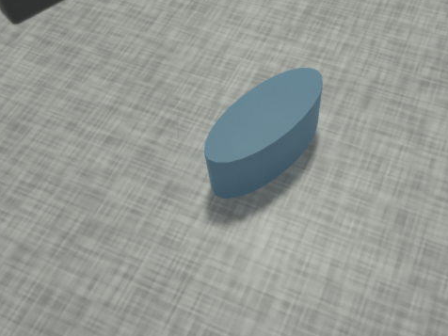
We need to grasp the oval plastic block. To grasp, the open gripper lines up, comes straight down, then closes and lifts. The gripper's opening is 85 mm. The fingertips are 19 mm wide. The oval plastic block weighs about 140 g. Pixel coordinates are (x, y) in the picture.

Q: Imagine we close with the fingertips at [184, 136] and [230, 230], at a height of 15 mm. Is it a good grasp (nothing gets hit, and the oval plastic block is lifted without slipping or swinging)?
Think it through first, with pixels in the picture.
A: Way in: clear.
The fingers overlap it by 30 mm from their tips.
They meet a corner or a slope.
That's too steep for friction to hold.
Answer: No.
